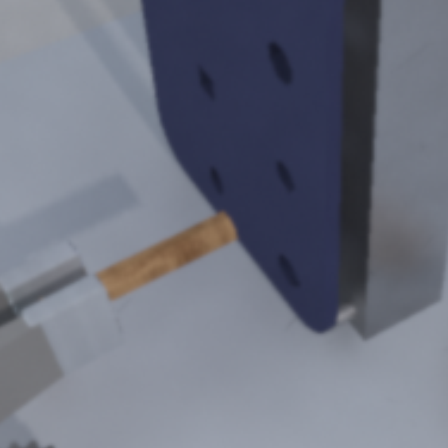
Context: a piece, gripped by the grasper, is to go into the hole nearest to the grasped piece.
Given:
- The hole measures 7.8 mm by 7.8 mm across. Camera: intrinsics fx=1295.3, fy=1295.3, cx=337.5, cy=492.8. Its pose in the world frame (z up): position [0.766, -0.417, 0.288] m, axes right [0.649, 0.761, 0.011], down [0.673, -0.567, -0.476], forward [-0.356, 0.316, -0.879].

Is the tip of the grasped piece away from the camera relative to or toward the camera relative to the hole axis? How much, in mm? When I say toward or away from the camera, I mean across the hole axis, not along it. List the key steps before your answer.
Tip at (228, 226), hole at (284, 177)
Gap along the axis ≈ 16.6 mm
Pushed straight in, it lands at (287, 197)
Its miss has a component of 5.1 px away from the camera
Scale that way ≈ 1.41 px/mm
Offset = 5.1 / 1.41 = 3.6 mm
Answer: away, 3.6 mm
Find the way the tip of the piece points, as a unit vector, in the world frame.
[0.13, 0.99, 0.00]
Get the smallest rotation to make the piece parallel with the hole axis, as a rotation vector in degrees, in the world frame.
[0, 0, 0]
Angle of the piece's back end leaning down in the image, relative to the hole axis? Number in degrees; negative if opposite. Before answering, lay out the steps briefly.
Tip at (228, 226)
30 mm back along its center line: (117, 280)
If it were straight, that would be at (117, 280)
The difference has a component of 0.0 px down in the image
At about 4.42 px/mm, that's 0.0 / 4.42 = 0.0 mm
Its back end leans asin(0.0 / 30) = 0° that way
Answer: 0
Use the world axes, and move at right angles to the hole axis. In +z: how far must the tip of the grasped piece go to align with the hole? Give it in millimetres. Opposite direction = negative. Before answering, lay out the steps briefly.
Move down in the image ≈ -4.4 mm, along [0.79, -0.10, -0.61]
Move away from the camera ≈ -3.6 mm, along [-0.60, 0.08, -0.79]
z: -4.4 × -0.61 + -3.6 × -0.79 = 5.5 mm
Answer: 5.5
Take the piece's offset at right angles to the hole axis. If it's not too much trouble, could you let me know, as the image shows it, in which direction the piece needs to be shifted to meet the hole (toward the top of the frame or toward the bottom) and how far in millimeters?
Toward the top of the frame, 4.4 mm
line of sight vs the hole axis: 70°
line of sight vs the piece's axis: 73°
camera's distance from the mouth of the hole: 31.7 cm
